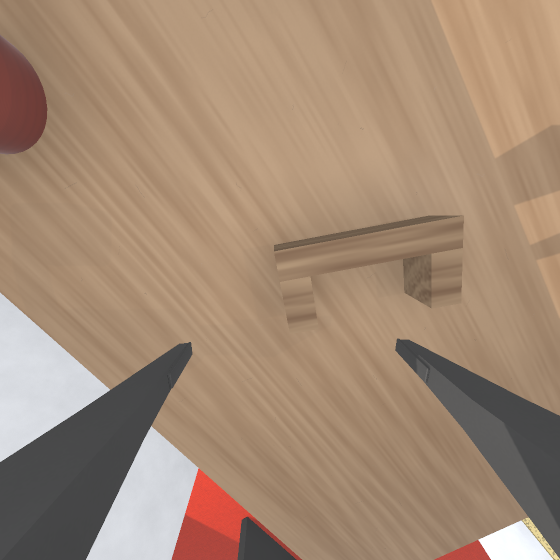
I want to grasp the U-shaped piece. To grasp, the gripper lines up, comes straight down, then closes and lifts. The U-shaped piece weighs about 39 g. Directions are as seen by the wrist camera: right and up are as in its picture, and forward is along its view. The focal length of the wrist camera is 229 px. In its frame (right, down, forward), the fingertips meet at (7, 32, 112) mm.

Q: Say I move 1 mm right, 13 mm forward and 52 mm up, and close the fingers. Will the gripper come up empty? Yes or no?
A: Yes

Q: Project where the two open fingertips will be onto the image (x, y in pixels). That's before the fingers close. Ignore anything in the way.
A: (203, 243) and (386, 242)

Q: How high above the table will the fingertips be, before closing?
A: 13 mm

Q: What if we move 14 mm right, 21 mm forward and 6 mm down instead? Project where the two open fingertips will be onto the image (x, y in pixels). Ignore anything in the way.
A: (230, 347) and (401, 344)
